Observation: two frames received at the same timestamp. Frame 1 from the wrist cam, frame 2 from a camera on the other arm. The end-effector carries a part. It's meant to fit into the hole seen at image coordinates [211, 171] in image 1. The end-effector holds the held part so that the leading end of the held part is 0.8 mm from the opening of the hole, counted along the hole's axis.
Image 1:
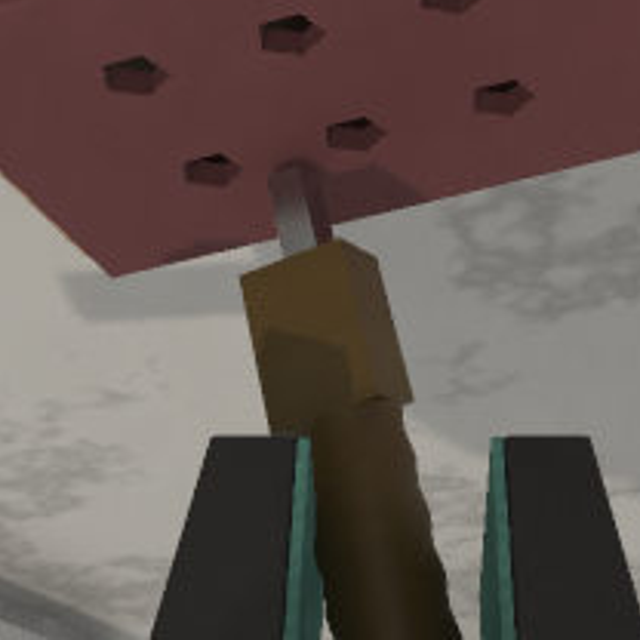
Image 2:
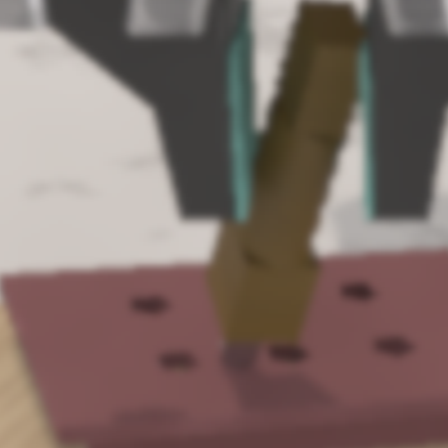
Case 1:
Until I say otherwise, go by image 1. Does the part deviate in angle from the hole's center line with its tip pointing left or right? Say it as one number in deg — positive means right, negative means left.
-13
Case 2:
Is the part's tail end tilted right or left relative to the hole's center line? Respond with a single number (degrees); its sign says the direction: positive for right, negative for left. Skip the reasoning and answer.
13
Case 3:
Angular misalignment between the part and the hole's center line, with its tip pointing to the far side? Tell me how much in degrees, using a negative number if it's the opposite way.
-13
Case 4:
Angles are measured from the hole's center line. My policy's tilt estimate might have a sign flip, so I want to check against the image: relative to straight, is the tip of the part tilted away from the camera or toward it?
The tip is tilted toward the camera.
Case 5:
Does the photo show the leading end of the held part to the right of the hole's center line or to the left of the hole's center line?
right
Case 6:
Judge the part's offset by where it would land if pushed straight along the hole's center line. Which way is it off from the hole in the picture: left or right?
Right
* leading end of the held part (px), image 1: (289, 174)
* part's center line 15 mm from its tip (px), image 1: (337, 382)
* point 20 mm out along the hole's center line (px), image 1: (199, 450)
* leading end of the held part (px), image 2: (236, 358)
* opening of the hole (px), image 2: (178, 361)
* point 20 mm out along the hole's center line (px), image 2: (181, 184)
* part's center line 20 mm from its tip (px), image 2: (279, 213)
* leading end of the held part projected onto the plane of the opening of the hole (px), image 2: (236, 365)
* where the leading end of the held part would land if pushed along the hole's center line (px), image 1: (289, 166)
